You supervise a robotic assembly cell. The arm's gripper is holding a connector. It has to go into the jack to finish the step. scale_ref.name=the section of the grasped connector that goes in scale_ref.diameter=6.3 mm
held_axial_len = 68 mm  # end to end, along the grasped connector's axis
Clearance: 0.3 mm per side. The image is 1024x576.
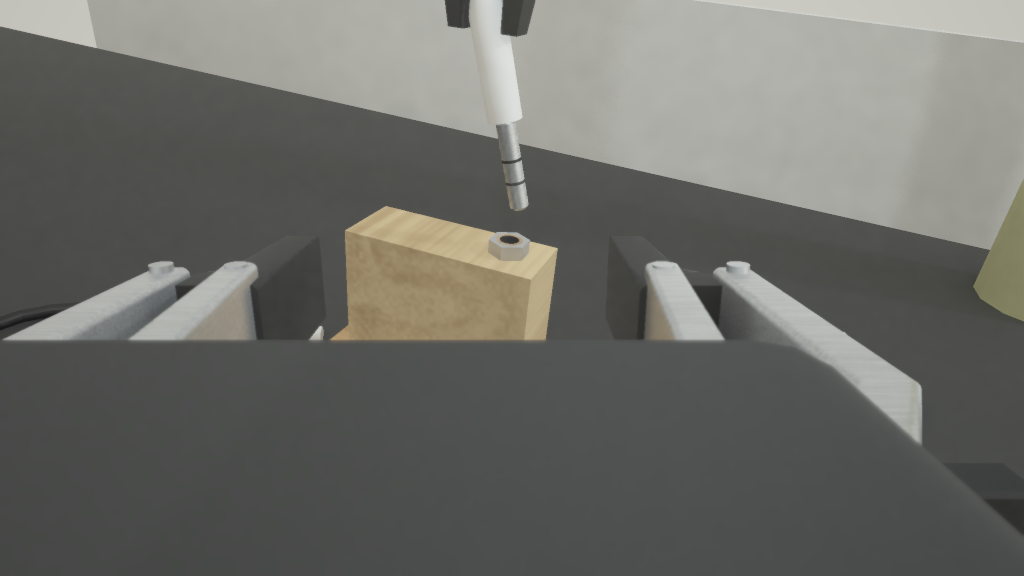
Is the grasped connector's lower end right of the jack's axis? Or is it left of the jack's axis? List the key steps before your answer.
Tip at [519, 208], jack at [509, 239]
Gap along the axis ≈ 11.2 mm
Pushed straight in, it lands at [516, 238]
Its miss has a component of 7.0 px right
Scale that way ≈ 2.91 px/mm
Offset = 7.0 / 2.91 = 2.4 mm
Answer: right

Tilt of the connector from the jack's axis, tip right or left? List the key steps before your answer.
Tip at [519, 208]
50 mm back along its center line: [494, 54]
If it were straight, that would be at [534, 53]
The difference has a component of 40.9 px left
At about 3.31 px/mm, that's 40.9 / 3.31 = 12.4 mm
Its tail end leans asin(12.4 / 50) = 14° that way, so its tip points right
Answer: right

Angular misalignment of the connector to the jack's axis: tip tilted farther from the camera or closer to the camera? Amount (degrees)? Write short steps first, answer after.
If it were straight, the connector would be seen about 68° from end-on
It's seen about 71° from end-on
Its tail end leans 71 - 68 = 3° farther from the camera, so its tip points closer to the camera
Answer: closer, 3 deg

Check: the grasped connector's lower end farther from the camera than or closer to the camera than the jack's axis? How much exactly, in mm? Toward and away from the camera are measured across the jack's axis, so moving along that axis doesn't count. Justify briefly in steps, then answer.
Tip at [519, 208], jack at [509, 239]
Gap along the axis ≈ 11.2 mm
Pushed straight in, it lands at [516, 238]
Its miss has a component of 1.8 px farther from the camera
Scale that way ≈ 1.21 px/mm
Offset = 1.8 / 1.21 = 1.5 mm
Answer: farther, 1.5 mm

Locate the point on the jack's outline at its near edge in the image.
[509, 243]

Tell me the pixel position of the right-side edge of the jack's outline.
[519, 240]

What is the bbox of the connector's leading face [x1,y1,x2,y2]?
[513, 206, 526, 210]

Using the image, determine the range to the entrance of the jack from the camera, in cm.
22.6 cm
